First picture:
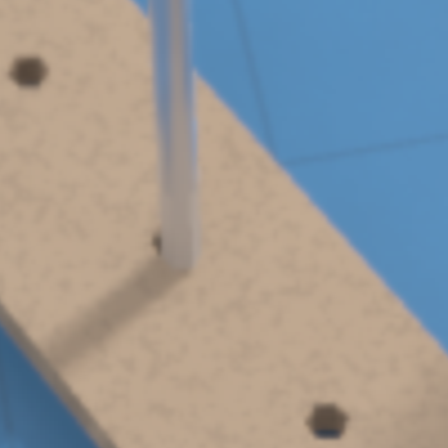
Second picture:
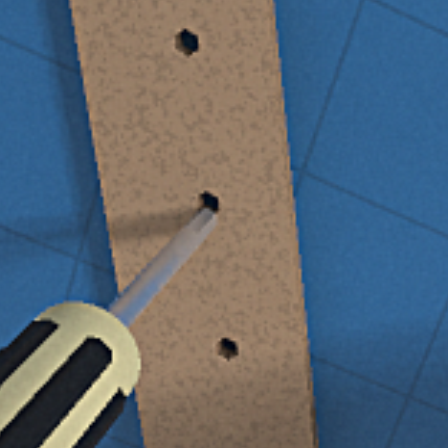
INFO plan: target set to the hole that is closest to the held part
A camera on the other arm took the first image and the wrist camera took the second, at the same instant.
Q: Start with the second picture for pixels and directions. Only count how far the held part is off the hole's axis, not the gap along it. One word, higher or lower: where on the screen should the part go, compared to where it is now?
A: higher
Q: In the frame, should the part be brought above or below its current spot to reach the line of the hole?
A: Above
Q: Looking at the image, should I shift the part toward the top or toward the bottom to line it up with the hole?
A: Shift it toward the top of the image.
